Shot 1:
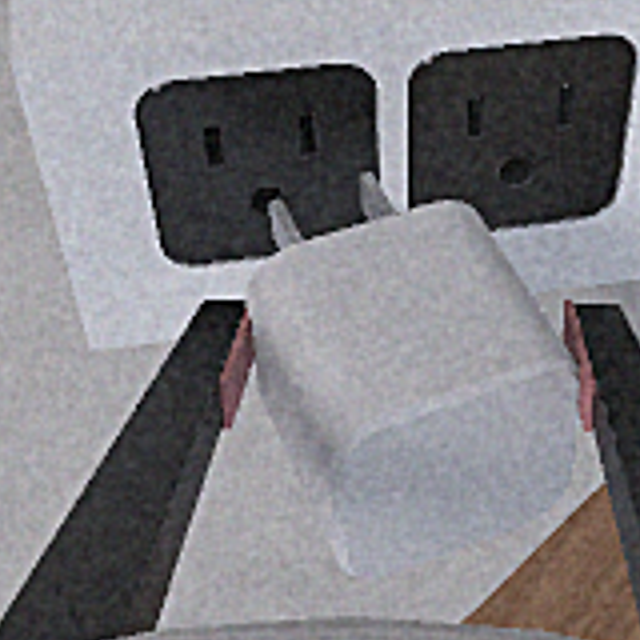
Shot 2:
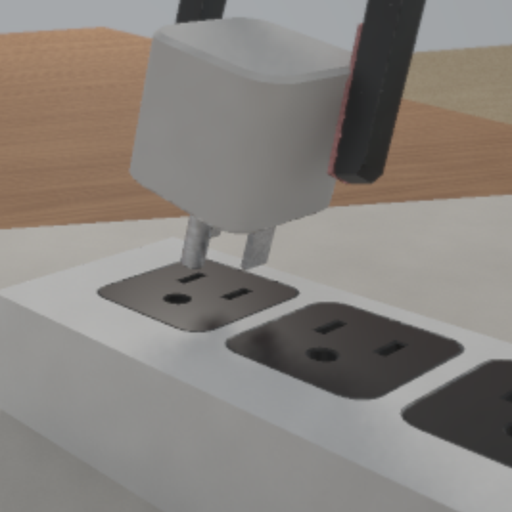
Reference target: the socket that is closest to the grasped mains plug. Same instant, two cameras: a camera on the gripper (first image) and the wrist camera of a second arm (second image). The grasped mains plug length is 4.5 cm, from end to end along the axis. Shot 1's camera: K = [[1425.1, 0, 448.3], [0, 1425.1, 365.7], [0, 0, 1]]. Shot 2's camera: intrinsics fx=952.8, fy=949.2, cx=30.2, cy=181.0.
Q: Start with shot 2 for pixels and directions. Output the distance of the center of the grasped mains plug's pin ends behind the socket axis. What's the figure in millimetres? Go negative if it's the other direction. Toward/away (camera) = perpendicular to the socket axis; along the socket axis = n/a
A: -6.5

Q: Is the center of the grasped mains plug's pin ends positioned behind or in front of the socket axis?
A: In front

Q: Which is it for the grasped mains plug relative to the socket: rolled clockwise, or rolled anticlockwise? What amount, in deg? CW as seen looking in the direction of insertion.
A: 0°

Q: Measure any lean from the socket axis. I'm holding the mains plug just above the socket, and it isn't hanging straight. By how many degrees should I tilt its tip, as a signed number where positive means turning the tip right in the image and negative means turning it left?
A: 10°

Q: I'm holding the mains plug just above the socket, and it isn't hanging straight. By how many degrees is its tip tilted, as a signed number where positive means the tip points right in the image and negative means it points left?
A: -10°

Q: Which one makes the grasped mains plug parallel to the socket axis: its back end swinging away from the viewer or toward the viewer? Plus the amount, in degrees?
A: 9° away

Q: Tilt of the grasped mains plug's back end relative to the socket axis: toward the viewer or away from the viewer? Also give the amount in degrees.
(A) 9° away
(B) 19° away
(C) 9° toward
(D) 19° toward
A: C
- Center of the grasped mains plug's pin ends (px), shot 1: (323, 230)
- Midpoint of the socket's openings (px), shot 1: (265, 171)
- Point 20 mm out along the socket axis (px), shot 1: (281, 276)
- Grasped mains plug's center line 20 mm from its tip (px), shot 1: (380, 332)
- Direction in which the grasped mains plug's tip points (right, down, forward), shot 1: [-0.41, -0.70, 0.59]
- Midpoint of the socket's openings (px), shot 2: (197, 291)
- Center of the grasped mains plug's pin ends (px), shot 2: (212, 257)
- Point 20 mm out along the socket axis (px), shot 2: (197, 200)
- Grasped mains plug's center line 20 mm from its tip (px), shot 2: (232, 167)
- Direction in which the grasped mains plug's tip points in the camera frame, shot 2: [-0.11, 0.90, 0.42]
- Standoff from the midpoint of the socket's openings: 9.9 mm
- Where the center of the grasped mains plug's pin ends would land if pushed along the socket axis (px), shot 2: (211, 303)
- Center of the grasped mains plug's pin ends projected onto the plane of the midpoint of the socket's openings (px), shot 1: (314, 180)
